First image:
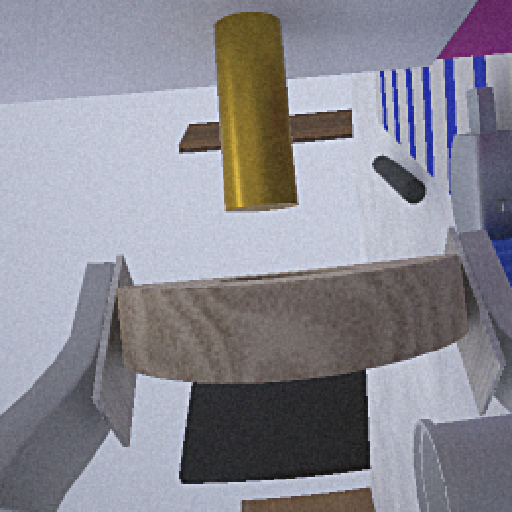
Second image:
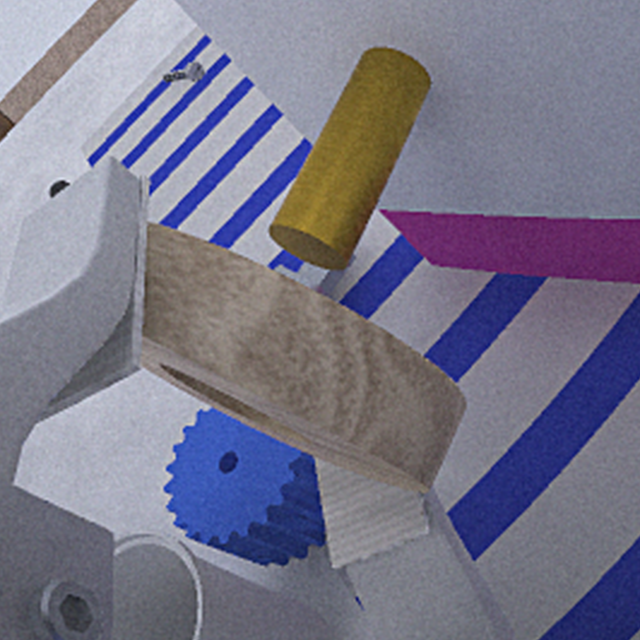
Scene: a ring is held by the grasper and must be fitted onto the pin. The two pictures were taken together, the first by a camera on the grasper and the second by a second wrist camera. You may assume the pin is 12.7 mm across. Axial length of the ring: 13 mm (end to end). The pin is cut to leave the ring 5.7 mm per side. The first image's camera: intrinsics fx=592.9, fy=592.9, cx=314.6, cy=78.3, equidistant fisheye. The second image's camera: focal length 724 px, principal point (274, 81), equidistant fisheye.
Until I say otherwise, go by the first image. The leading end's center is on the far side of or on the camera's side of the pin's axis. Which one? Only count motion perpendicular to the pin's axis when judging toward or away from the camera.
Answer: far side
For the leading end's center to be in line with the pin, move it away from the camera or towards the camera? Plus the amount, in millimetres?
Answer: towards, 1.6 mm
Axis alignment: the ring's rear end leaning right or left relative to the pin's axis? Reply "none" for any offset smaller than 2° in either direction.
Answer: none
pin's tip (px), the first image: (262, 207)
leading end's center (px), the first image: (288, 274)
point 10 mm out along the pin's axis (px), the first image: (267, 265)
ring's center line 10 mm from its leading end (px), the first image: (294, 331)
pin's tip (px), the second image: (307, 248)
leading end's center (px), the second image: (275, 328)
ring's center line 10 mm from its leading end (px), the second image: (243, 389)
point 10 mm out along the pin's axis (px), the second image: (275, 308)
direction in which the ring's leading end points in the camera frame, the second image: [0.45, -0.76, 0.47]
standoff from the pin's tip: 12.0 mm
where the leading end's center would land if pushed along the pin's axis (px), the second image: (312, 259)
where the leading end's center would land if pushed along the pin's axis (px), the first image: (281, 206)
